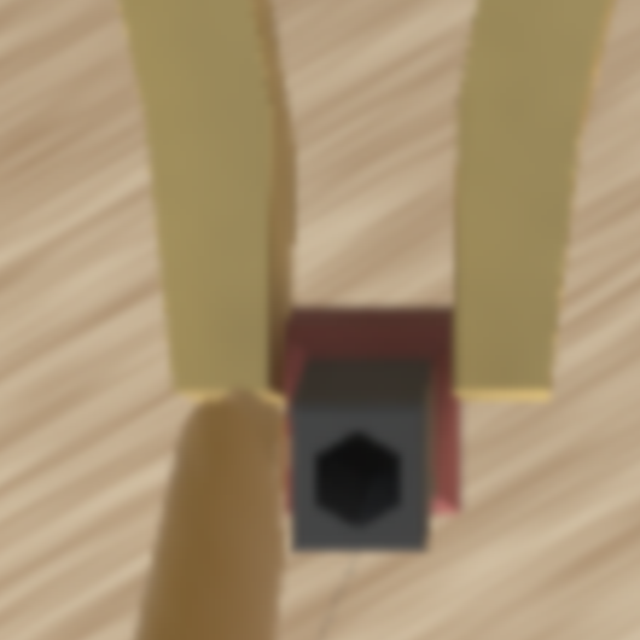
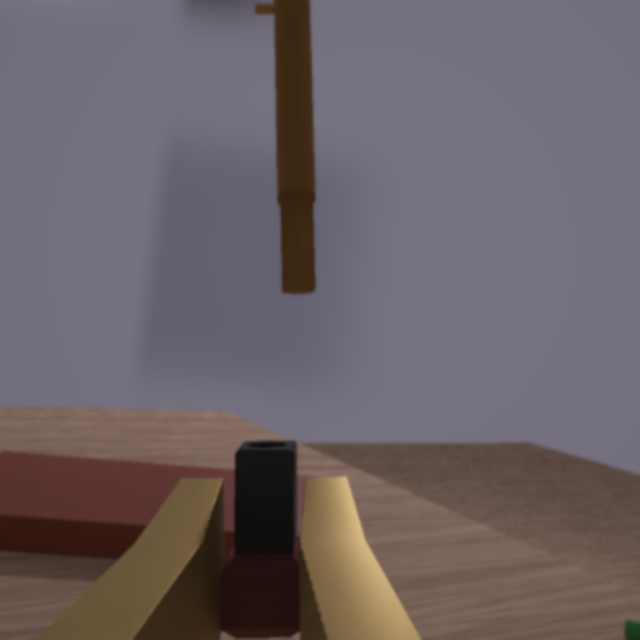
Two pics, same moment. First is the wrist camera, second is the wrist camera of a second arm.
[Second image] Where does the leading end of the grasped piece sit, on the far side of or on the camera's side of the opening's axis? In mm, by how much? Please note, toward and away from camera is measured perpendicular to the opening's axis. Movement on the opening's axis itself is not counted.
camera's side, 7.7 mm
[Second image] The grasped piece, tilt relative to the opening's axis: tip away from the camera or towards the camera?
towards
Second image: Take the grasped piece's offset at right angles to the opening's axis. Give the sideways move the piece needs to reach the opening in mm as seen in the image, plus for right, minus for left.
-4.0 mm
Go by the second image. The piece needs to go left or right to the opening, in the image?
Left
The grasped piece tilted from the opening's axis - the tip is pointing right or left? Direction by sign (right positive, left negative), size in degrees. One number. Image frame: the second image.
+1
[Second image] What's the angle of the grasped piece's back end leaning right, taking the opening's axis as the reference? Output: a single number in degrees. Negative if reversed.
-1
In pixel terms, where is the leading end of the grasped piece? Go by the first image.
[242, 431]
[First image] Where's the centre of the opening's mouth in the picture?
[357, 479]
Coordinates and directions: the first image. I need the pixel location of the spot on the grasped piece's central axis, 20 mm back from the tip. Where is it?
[216, 589]
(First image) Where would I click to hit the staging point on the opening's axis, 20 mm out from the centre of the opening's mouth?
[334, 574]
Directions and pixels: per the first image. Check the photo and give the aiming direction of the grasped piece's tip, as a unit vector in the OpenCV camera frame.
[-0.05, -0.16, 0.99]
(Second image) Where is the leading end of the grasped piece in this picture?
[298, 291]
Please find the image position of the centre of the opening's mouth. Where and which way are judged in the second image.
[267, 444]
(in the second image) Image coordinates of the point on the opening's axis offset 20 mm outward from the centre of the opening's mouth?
[268, 298]
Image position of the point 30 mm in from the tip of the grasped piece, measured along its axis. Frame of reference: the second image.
[293, 75]
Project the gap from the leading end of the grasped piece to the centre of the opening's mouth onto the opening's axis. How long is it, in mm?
20.6 mm
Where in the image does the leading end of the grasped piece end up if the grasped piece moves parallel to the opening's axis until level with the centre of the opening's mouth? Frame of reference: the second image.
[297, 453]
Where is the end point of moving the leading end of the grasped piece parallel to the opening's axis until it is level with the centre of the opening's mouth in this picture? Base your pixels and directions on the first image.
[277, 349]
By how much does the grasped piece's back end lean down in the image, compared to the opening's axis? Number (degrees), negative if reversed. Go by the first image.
+7
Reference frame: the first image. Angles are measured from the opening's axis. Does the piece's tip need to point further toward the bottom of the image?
Yes
